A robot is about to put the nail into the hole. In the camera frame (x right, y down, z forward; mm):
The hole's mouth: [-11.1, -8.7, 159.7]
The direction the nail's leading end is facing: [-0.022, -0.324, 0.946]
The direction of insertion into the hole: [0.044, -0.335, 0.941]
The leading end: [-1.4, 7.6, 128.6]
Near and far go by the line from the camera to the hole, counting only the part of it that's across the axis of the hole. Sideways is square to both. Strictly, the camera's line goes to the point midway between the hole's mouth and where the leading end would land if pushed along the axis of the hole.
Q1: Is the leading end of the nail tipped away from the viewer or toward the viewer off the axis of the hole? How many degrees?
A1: Away, 2°
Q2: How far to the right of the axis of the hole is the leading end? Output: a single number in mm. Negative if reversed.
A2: 12.1
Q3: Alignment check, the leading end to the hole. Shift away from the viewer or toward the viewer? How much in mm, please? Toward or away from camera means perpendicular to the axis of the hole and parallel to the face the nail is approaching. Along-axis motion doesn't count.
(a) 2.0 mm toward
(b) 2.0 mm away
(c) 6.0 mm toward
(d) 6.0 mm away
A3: a
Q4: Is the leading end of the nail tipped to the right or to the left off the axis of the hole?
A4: Left
